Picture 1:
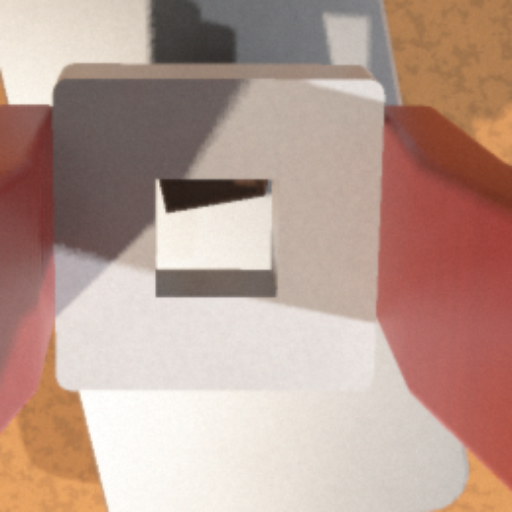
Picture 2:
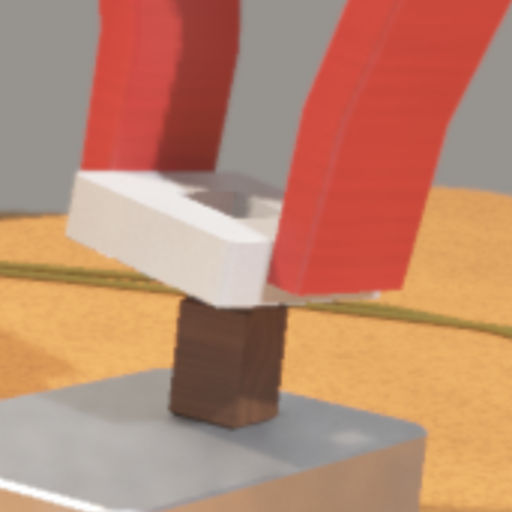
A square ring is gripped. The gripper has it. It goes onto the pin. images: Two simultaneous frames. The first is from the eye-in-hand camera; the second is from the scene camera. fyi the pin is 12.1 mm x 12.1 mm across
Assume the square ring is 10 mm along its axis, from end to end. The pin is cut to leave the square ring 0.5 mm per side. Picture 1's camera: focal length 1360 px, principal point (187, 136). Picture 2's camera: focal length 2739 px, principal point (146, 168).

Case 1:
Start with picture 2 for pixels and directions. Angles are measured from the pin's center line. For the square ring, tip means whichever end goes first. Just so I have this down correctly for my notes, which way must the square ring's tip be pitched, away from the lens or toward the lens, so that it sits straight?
Toward

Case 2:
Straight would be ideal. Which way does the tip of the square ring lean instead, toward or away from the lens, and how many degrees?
Away from the lens, 4°

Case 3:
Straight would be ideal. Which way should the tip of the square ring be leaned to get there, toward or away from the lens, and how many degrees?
Toward the lens, 4°

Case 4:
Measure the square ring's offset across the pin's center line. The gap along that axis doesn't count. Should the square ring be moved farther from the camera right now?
Yes

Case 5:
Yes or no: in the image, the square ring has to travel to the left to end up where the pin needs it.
No

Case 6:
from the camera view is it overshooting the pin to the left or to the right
to the left

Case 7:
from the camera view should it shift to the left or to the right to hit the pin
to the right

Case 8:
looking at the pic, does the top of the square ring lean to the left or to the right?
right

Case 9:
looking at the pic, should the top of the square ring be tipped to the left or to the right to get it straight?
left

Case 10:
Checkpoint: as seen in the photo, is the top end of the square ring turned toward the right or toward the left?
right
